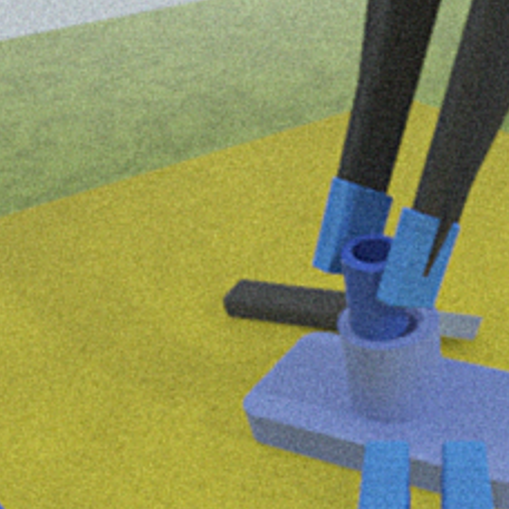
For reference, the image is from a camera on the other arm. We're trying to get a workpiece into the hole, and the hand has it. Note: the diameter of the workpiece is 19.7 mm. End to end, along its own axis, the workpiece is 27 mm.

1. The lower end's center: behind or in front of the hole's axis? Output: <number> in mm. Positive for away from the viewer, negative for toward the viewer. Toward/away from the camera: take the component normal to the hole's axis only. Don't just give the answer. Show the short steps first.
Lower end at (378, 322), hole at (388, 319)
Gap along the axis ≈ 1.3 mm
Pushed straight in, it lands at (378, 326)
Its miss has a component of 5.3 px toward the viewer
Scale that way ≈ 1.59 px/mm
Offset = 5.3 / 1.59 = 3.3 mm
So: -3.3
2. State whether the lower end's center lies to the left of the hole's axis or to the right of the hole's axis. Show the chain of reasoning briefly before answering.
Lower end at (378, 322), hole at (388, 319)
Gap along the axis ≈ 1.3 mm
Pushed straight in, it lands at (378, 326)
Its miss has a component of 10.4 px to the left
Scale that way ≈ 2.9 px/mm
Offset = 10.4 / 2.9 = 3.6 mm
So: Left
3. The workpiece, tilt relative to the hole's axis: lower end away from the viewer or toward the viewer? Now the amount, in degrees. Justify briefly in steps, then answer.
If it were straight, the workpiece would be seen about 59° from end-on
It's seen about 52° from end-on
Its upper end leans 59 - 52 = 7° toward the viewer, so its lower end points away from the viewer
So: Away, 7°
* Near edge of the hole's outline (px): (390, 335)
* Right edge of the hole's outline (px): (417, 317)
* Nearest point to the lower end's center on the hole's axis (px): (388, 316)
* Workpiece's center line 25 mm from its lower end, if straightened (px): (370, 250)
